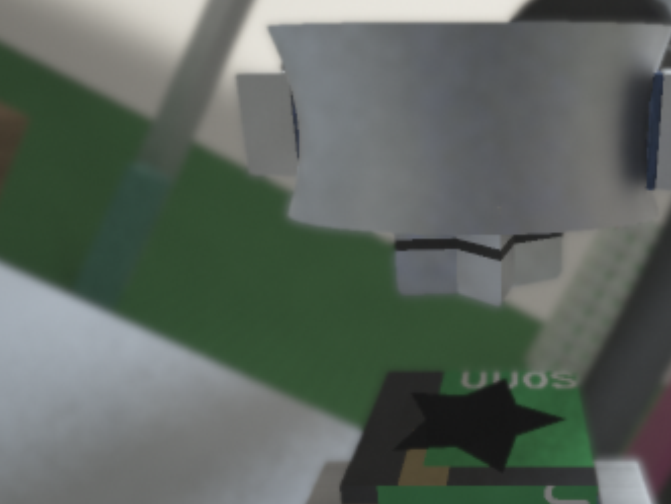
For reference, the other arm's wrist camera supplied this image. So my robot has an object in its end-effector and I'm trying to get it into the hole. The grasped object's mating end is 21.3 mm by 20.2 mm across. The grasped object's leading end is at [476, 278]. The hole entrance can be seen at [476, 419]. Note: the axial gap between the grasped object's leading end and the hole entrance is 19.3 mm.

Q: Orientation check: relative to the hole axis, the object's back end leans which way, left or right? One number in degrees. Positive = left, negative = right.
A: 0
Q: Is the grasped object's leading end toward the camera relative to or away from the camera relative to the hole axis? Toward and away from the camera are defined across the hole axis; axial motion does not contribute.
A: Away
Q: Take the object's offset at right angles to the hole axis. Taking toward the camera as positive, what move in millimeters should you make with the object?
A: 2.4 mm
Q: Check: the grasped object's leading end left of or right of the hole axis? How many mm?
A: Right, 0.4 mm
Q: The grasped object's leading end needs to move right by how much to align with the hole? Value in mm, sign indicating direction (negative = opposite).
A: -0.4
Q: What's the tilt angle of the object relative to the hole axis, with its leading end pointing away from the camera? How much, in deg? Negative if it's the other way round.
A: 0
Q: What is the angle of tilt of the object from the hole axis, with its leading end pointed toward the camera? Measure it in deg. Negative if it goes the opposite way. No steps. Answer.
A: 0
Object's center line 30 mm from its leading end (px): [471, 30]
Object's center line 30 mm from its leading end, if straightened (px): [470, 30]
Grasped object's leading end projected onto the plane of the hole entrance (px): [478, 409]
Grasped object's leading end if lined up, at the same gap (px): [472, 285]
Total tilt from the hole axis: 0°
